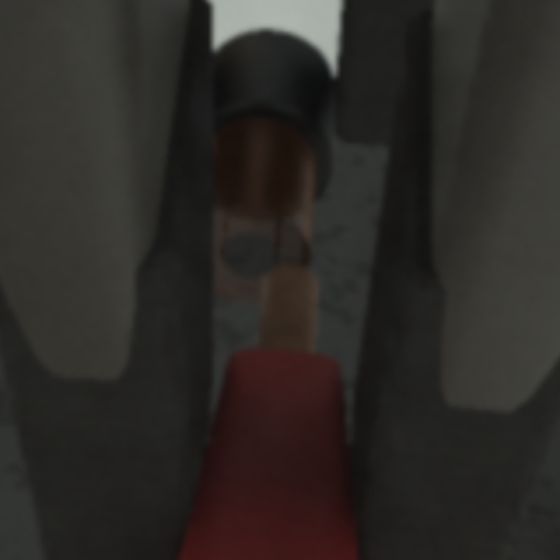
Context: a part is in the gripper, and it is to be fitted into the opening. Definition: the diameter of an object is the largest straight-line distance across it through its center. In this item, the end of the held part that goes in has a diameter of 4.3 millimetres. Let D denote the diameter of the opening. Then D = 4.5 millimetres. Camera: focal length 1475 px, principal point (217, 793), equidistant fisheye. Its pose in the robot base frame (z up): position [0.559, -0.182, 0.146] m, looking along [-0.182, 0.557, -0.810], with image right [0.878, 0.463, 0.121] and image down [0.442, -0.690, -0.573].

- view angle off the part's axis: 36°

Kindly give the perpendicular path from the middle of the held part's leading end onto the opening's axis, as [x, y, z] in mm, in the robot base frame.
[-3.2, -1.4, 0.8]

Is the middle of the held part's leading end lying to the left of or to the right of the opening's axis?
right

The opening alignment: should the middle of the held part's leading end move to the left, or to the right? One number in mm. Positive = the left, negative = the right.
3.4

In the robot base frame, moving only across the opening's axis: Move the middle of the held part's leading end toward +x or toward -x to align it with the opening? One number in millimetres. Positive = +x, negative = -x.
-3.2
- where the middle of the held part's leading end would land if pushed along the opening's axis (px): (292, 270)
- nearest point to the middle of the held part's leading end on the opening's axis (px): (247, 269)

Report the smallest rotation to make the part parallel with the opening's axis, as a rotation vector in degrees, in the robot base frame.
[0, 0, 0]

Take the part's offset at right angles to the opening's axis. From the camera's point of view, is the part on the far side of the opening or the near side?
The far side

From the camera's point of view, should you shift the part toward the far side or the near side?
The near side
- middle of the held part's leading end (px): (290, 284)
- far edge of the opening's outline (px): (247, 278)

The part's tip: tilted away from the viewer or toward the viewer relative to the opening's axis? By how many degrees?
0°
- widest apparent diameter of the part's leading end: 55 px
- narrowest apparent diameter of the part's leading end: 43 px
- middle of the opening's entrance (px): (249, 255)
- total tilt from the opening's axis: 0°
